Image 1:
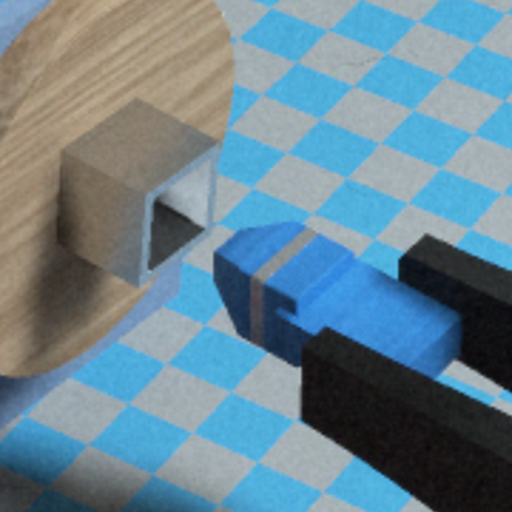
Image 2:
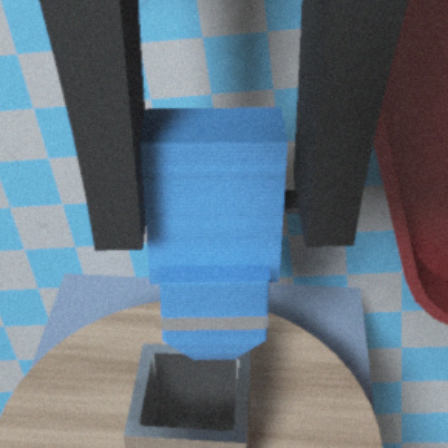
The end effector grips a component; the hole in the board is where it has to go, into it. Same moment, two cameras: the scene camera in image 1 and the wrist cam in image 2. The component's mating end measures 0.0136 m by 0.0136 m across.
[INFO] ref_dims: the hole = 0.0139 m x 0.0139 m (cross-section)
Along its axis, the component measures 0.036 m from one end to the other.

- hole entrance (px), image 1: (179, 215)
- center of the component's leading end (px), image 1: (227, 255)
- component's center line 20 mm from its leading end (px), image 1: (336, 316)
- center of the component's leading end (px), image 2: (213, 342)
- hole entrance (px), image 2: (191, 389)
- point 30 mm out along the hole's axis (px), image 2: (185, 237)
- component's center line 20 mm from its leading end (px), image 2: (213, 233)
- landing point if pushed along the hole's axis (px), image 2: (214, 396)
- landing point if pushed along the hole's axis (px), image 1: (164, 221)
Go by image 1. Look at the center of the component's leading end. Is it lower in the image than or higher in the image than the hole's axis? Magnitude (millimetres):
2 mm lower
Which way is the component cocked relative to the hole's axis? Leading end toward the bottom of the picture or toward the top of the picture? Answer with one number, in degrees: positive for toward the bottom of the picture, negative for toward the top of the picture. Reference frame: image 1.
0
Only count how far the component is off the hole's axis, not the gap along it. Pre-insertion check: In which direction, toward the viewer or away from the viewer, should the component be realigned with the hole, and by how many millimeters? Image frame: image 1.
Away from the viewer, 3 mm
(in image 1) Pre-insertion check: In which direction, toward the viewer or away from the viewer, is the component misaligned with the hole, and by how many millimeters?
Toward the viewer, 3 mm
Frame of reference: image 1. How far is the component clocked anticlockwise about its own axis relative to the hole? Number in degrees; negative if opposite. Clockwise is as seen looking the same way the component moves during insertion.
6
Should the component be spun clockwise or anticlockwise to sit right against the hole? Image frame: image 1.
clockwise
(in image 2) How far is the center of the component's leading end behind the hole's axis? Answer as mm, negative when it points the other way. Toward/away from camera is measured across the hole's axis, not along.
-1
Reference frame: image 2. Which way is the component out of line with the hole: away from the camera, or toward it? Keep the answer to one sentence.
It is out of line toward the camera.
